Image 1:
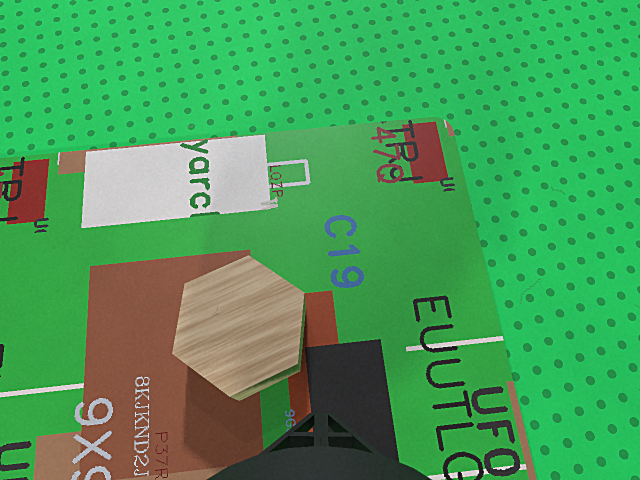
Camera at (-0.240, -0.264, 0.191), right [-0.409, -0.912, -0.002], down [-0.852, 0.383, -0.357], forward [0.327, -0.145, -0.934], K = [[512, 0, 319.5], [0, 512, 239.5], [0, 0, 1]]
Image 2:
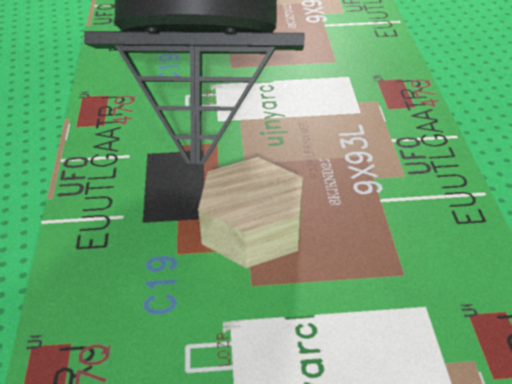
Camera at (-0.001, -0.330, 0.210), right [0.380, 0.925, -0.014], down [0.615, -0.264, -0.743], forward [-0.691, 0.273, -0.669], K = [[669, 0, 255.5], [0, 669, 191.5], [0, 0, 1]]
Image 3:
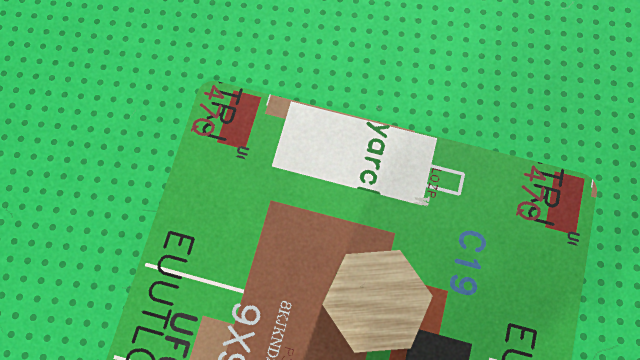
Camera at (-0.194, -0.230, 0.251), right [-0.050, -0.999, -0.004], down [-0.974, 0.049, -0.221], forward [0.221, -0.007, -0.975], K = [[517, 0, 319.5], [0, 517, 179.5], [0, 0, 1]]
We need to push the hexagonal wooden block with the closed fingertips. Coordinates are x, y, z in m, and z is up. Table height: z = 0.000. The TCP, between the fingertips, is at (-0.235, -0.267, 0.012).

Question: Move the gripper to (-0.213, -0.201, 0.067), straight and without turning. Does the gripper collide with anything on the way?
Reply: No.
